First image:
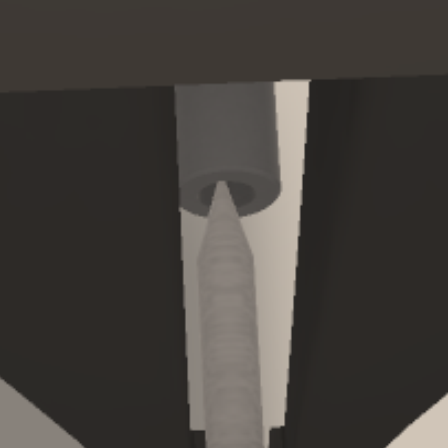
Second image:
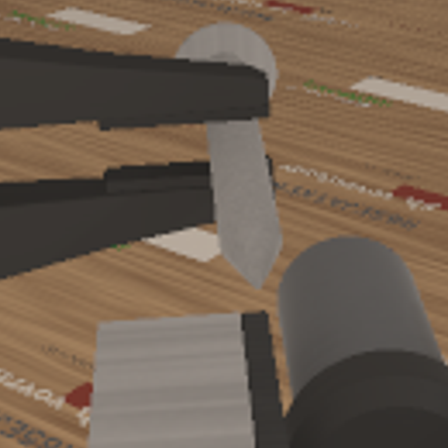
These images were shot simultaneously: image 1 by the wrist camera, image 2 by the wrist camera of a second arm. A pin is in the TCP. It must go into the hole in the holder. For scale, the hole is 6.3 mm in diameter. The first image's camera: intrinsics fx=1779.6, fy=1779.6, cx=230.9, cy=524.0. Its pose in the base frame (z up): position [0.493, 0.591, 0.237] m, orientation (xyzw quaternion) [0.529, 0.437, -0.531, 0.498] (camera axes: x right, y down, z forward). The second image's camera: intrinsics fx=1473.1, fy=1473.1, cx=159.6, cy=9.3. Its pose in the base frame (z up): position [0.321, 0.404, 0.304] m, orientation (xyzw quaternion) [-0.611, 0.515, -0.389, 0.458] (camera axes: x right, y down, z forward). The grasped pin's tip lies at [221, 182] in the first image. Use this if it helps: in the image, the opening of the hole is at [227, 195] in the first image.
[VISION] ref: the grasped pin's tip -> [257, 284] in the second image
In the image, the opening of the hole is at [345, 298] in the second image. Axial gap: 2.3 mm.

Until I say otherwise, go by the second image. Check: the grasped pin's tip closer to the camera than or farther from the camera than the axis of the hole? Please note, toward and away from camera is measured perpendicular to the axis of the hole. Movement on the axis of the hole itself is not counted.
closer

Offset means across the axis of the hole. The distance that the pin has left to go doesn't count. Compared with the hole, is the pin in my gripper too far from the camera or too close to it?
It's too close to the camera.

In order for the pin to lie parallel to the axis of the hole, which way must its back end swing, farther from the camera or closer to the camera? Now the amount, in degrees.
0 deg
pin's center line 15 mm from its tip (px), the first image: [228, 316]
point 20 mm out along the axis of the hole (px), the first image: [236, 368]
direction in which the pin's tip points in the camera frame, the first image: [-0.05, -0.95, 0.30]
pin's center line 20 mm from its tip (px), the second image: [242, 192]
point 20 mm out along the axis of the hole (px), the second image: [320, 203]
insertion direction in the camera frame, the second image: [0.00, 0.27, -0.96]
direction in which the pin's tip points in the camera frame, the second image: [0.01, 0.27, -0.96]
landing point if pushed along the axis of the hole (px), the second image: [259, 296]
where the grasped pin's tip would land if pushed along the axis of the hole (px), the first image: [220, 162]
